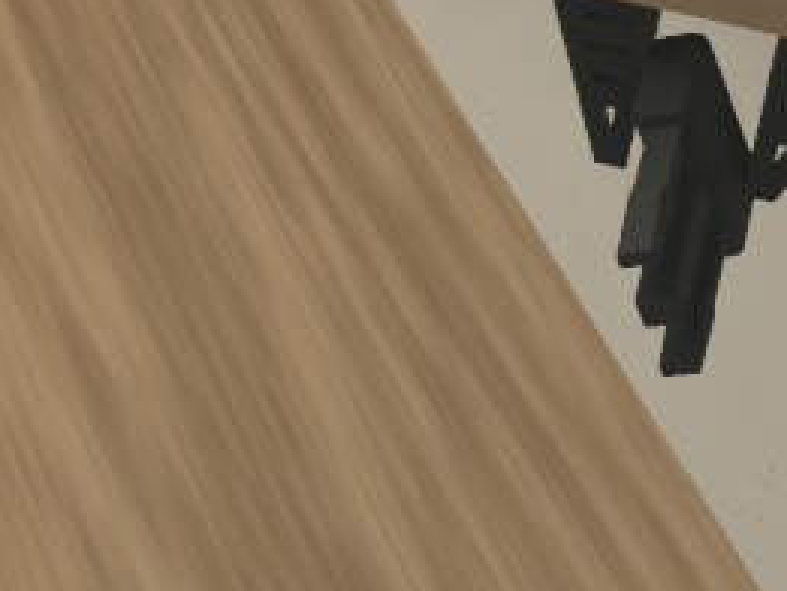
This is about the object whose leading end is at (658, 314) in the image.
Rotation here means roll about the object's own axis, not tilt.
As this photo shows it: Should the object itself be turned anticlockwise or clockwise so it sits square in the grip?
Clockwise
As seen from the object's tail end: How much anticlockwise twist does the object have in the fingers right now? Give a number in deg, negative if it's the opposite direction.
-27
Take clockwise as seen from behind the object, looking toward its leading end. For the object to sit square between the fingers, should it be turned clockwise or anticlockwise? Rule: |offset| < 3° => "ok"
Anticlockwise
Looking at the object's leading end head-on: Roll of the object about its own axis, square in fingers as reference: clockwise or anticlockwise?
Anticlockwise
